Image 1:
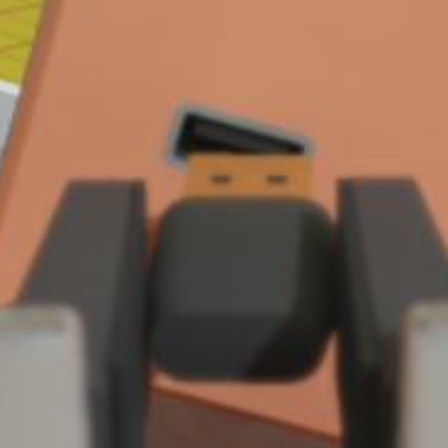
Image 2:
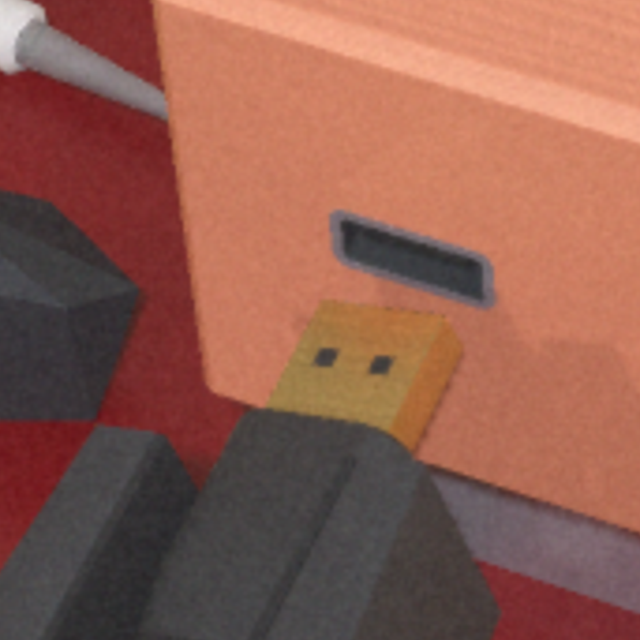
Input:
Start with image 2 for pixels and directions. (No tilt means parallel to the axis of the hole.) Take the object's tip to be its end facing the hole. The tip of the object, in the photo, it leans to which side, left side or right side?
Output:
left
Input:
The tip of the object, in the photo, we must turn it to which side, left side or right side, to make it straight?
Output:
right
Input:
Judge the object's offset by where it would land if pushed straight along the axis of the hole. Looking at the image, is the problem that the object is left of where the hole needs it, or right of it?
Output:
It's right of it.
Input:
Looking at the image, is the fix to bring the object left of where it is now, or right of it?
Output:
The fix is to bring it left.
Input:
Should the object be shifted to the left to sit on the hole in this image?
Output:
Yes
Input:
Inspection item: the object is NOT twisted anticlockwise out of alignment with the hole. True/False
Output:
False
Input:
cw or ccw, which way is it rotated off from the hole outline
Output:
ccw
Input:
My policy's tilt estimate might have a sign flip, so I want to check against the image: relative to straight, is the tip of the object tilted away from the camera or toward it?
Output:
The tip is tilted toward the camera.
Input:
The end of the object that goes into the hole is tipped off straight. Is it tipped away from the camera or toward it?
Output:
toward
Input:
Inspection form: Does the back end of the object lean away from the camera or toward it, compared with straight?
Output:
The back end leans 7° away from the camera.
